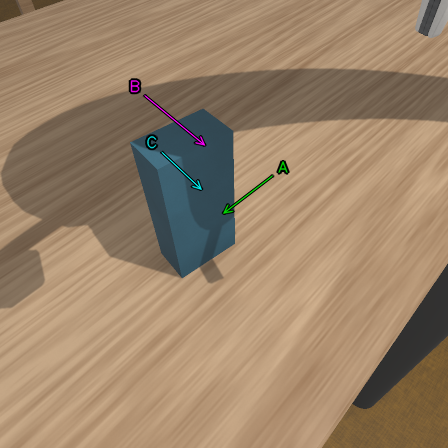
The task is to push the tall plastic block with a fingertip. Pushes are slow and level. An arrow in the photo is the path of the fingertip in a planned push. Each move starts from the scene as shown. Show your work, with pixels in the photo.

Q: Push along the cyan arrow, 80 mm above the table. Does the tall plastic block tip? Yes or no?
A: Center of mass: (191, 201)
Path: (161, 152) to (200, 188)
The push is 80 mm up, and the edge of the base is 15 mm past the center of mass.
Tipping takes table friction over about 0.2, and most tables have more.
Answer: Yes

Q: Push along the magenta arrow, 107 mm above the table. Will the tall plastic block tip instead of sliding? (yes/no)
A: Center of mass: (191, 201)
Path: (144, 95) to (204, 144)
The push is 107 mm up, and the edge of the base is 17 mm past the center of mass.
Tipping takes table friction over about 0.2, and most tables have more.
Answer: yes
